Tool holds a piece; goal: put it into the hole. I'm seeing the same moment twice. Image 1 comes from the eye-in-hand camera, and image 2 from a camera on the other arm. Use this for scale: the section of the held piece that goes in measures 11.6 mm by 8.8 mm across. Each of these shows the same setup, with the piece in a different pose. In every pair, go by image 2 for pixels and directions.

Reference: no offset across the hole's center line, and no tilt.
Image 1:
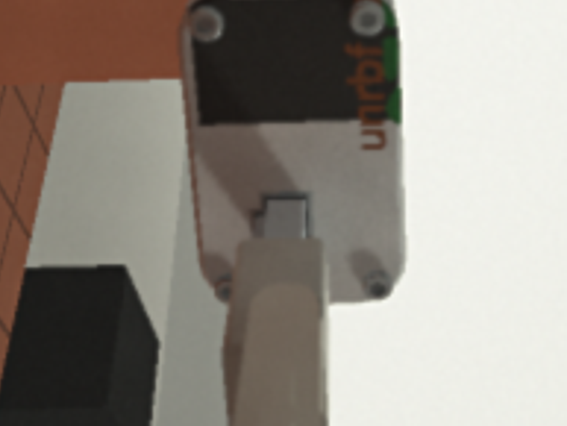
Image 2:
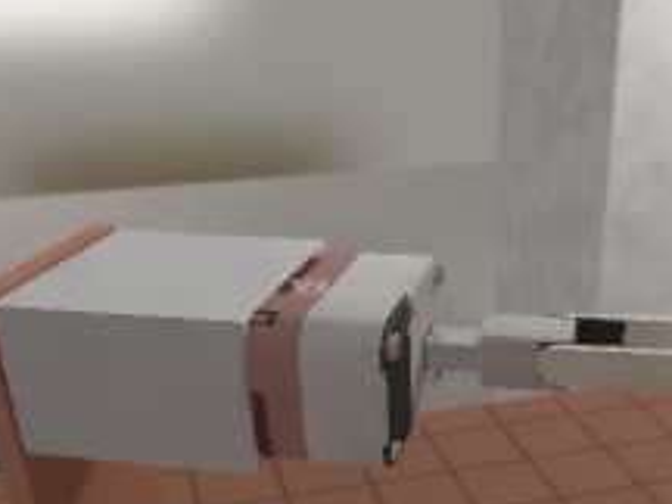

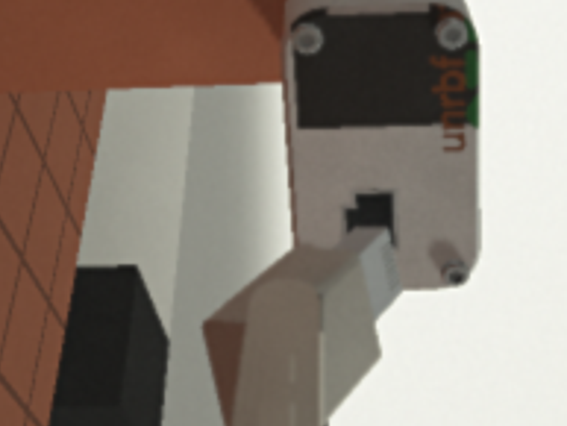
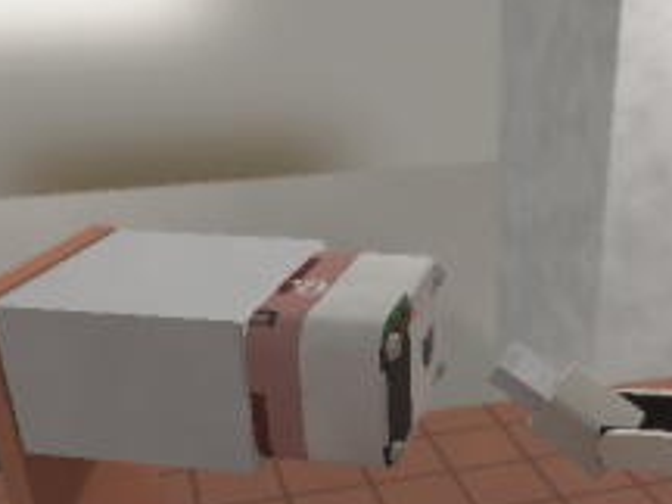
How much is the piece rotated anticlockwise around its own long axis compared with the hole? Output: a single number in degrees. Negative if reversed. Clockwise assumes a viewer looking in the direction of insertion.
14
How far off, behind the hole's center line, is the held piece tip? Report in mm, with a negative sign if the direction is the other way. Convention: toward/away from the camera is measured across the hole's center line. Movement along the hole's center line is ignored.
-6.4
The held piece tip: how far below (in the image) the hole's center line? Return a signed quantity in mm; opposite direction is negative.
2.6
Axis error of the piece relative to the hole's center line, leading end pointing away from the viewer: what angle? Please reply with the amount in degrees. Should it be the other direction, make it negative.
-6
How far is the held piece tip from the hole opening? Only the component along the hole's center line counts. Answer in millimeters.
20.8 mm

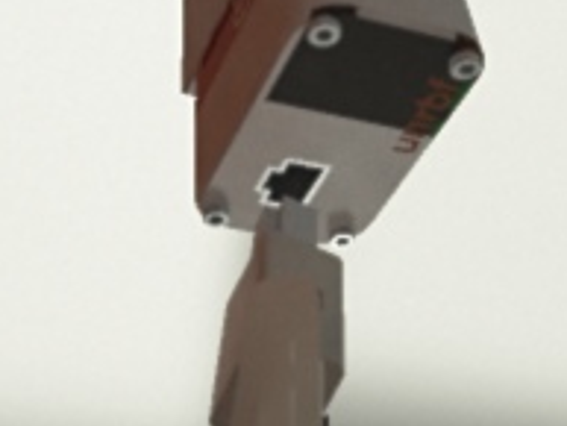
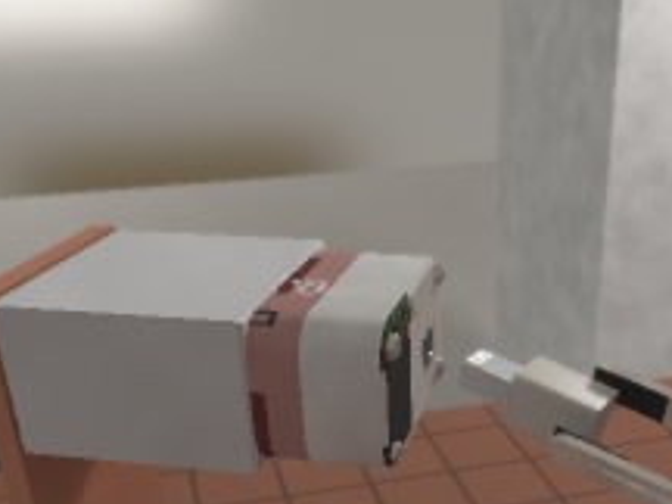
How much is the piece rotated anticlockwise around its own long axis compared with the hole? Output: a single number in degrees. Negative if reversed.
-2
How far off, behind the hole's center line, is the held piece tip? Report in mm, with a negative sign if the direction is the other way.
-1.4
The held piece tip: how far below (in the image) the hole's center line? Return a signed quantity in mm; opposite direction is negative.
4.4
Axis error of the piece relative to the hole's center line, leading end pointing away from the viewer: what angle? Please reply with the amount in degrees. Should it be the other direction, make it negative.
10
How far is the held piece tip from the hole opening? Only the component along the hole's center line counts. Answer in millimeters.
11.8 mm

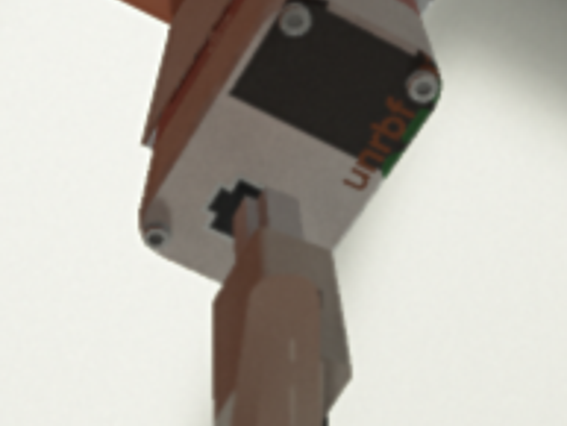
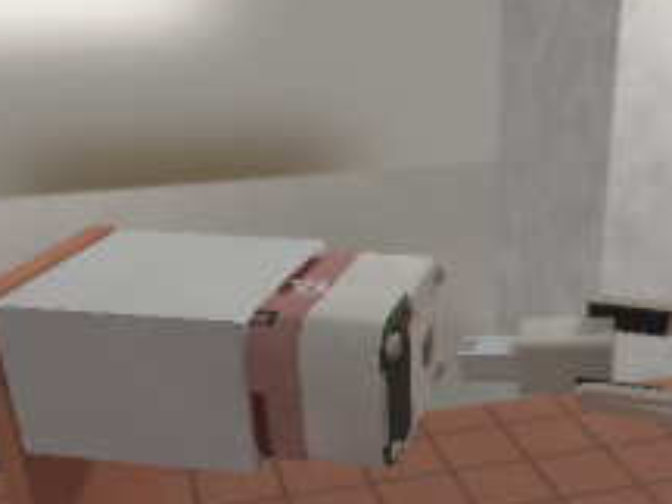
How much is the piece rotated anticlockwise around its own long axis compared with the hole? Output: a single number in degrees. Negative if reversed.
3
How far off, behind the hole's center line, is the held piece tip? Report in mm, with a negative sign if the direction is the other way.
-8.3
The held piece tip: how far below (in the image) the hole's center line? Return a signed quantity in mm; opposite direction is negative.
2.4
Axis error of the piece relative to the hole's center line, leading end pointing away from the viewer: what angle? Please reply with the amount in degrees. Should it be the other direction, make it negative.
2
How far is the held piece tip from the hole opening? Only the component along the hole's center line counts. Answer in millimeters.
10.8 mm
